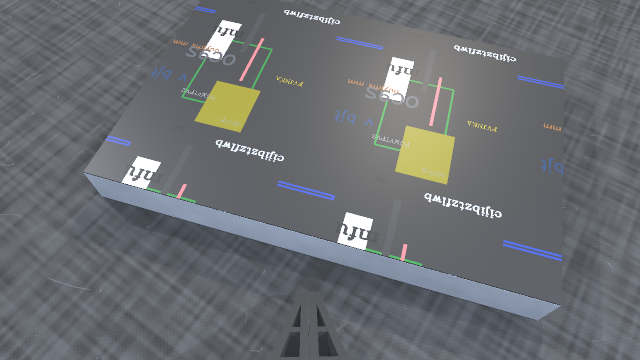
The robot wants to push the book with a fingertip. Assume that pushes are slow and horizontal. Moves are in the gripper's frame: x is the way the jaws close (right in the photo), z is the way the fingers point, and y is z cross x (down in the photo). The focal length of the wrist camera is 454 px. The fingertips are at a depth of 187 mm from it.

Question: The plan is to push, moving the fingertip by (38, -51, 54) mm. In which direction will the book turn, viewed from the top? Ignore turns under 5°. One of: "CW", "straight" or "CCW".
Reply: CCW
